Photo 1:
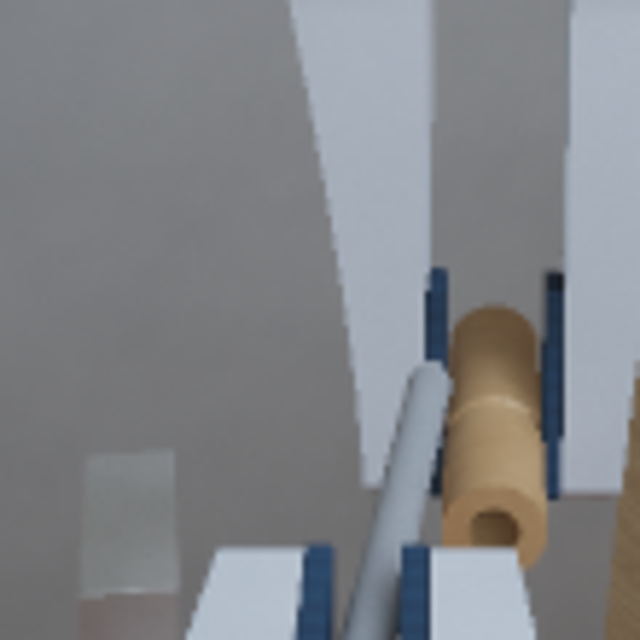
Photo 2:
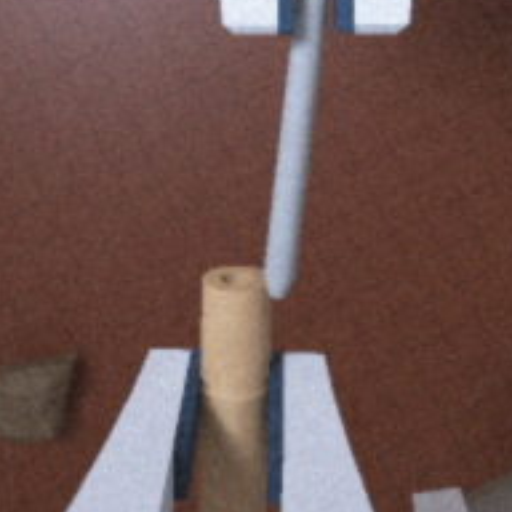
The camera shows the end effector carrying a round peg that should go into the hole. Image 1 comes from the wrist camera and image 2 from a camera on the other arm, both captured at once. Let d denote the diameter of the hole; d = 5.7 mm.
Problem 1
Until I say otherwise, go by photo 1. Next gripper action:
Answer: Tilt the round peg's back end 5° right, pivoting on its tip. Shift the round peg 6.8 mm right and 22.6 mm to the far side. Then push it straight in.
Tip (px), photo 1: (432, 370)
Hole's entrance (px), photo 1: (493, 532)
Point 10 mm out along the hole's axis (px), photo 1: (494, 592)
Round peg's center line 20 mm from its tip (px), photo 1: (405, 485)
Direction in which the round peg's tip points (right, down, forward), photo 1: [0.11, -0.25, 0.96]
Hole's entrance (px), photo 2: (237, 278)
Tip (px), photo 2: (277, 294)
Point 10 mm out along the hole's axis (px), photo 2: (238, 218)
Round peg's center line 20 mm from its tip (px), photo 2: (294, 150)
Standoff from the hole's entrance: 6.4 mm
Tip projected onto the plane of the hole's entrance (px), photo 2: (276, 340)
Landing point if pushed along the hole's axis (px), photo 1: (434, 338)
